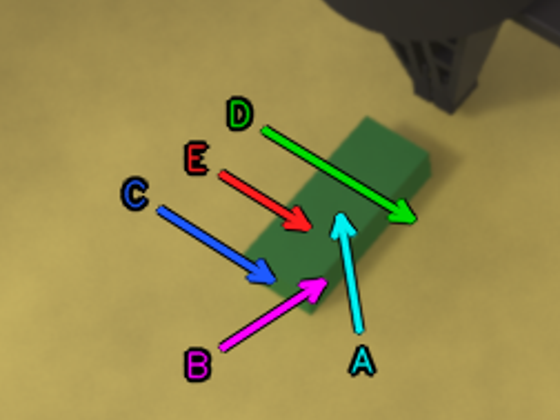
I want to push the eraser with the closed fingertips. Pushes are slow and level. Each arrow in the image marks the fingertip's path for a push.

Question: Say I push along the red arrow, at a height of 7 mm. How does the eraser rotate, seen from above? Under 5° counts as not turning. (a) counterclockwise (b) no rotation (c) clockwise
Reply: a
